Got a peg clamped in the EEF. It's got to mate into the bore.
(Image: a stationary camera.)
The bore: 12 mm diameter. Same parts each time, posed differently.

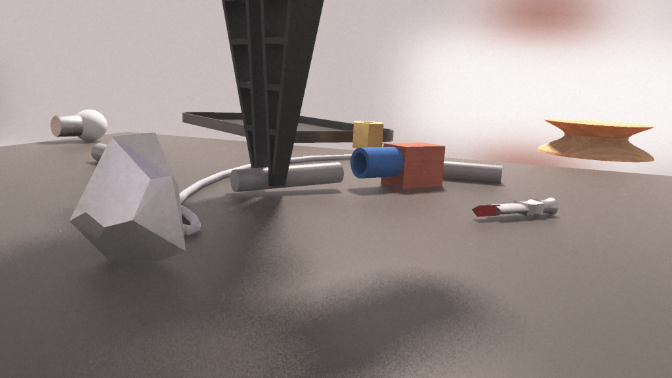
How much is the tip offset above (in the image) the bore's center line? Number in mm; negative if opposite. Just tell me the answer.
-4.6
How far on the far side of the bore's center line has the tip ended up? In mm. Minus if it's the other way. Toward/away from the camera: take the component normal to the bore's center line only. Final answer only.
3.8

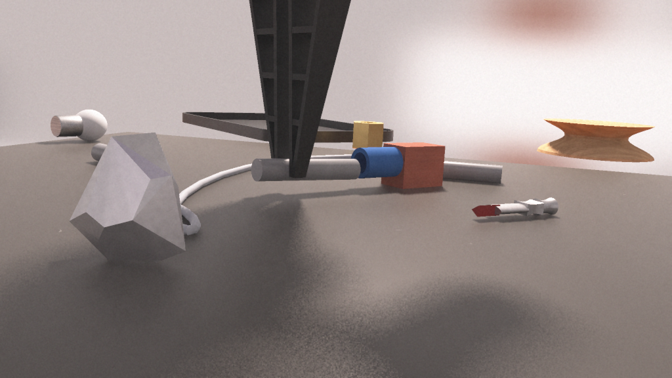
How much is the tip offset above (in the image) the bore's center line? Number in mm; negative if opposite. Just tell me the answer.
-3.2
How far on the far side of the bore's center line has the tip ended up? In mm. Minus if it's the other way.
-1.0

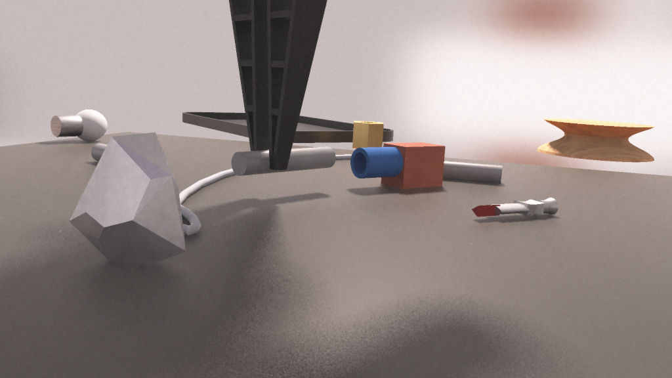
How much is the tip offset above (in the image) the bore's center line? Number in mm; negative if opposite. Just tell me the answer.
3.9
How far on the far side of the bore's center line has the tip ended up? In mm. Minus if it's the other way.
1.0

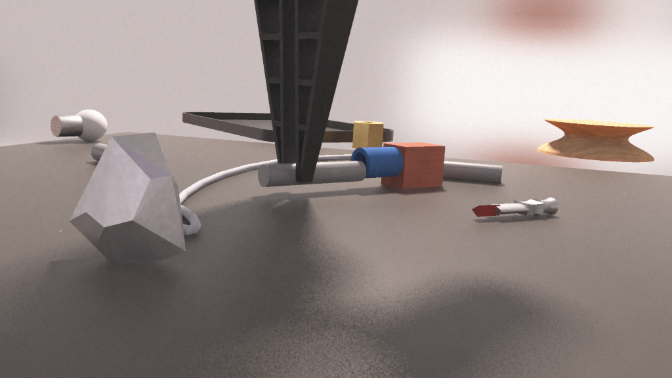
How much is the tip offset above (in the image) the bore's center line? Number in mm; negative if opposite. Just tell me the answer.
-4.3
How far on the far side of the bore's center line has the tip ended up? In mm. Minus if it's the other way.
-1.2

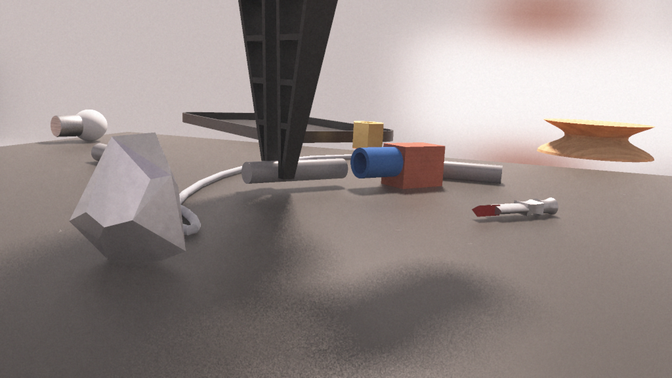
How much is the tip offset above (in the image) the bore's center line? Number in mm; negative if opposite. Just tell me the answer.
-2.5
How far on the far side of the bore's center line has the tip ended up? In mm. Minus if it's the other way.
12.9

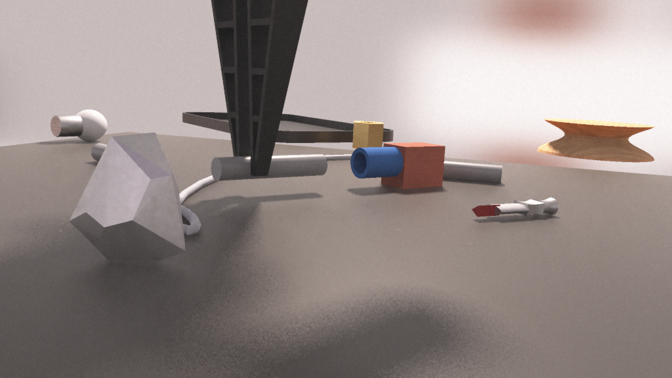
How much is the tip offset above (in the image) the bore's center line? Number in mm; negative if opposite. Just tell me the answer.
0.0
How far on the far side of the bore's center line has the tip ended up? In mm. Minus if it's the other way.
0.0

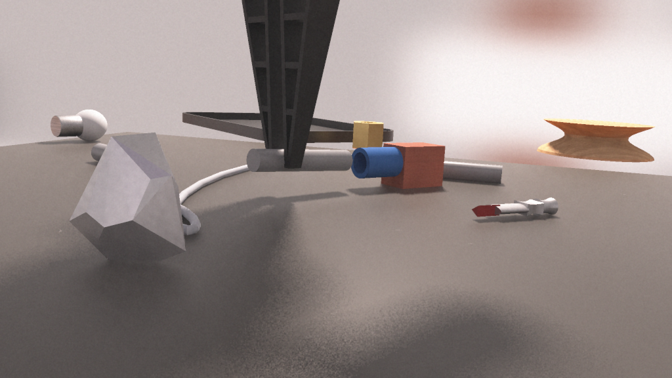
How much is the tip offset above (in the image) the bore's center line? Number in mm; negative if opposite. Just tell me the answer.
1.8
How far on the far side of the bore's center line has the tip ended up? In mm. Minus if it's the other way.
-0.3

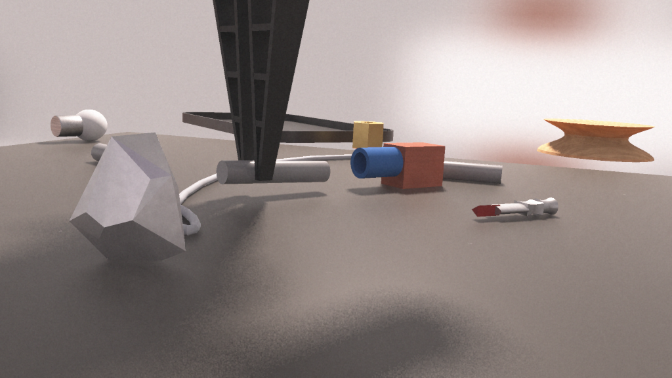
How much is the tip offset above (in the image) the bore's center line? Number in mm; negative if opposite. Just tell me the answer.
-3.6
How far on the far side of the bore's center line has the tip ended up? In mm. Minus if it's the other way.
0.6
